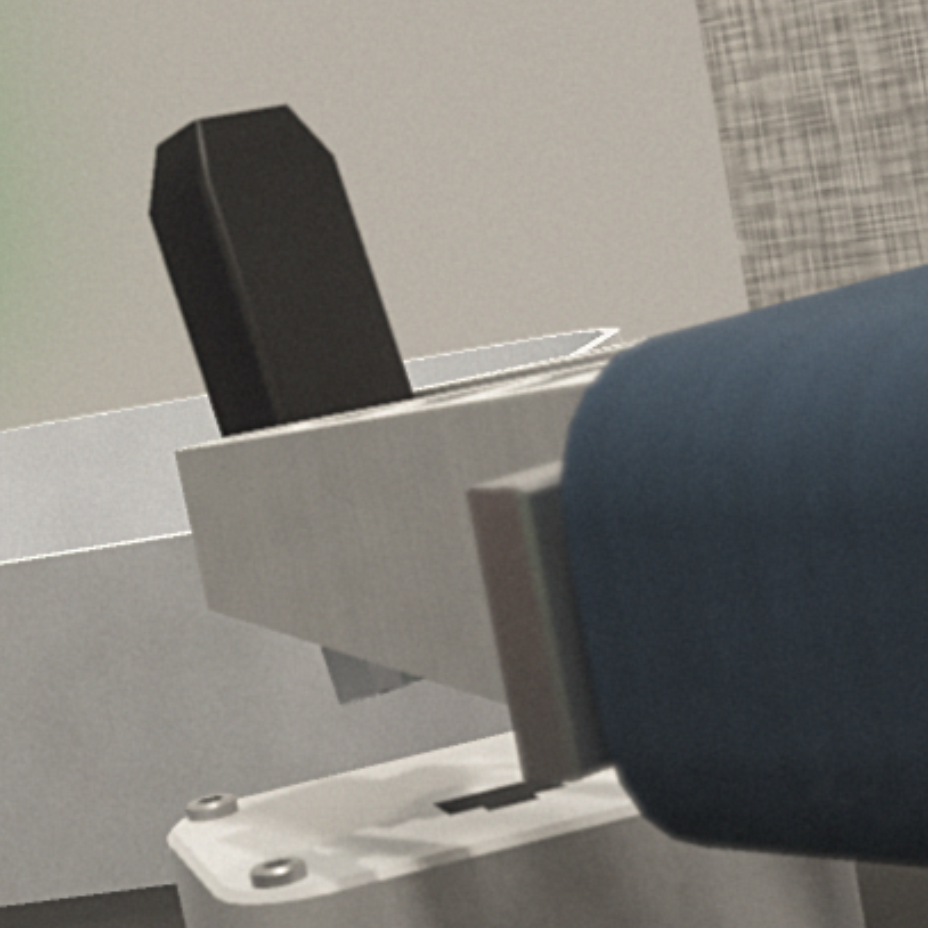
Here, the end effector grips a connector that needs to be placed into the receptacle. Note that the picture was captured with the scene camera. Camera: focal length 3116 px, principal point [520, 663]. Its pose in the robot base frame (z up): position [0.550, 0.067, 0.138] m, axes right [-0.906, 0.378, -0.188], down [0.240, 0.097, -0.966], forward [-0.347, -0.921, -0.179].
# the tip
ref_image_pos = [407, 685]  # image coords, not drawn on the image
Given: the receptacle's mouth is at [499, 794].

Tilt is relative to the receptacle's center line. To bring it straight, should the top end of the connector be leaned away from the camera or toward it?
Lean it 11.0 degrees toward the camera.

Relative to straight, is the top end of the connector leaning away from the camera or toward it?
It leans 11.0 degrees away from the camera.

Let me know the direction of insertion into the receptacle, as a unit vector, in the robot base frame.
[0.00, 0.00, -1.00]

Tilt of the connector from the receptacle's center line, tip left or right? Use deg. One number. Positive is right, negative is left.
7.0

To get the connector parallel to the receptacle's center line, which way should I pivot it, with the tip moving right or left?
Left

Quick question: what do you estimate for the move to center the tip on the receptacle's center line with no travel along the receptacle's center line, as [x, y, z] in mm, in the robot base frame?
[-6.2, 2.3, 0.0]

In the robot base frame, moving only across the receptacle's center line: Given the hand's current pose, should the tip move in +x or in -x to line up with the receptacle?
-x

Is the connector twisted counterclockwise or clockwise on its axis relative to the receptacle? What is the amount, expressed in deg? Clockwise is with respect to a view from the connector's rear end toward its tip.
Counterclockwise, 24.4 deg
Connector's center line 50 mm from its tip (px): [241, 185]
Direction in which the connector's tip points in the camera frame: [0.31, 0.95, -0.01]

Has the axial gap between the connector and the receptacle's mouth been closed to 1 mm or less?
No
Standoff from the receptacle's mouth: 12.2 mm
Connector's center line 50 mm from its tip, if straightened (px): [301, 161]
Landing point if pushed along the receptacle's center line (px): [431, 808]
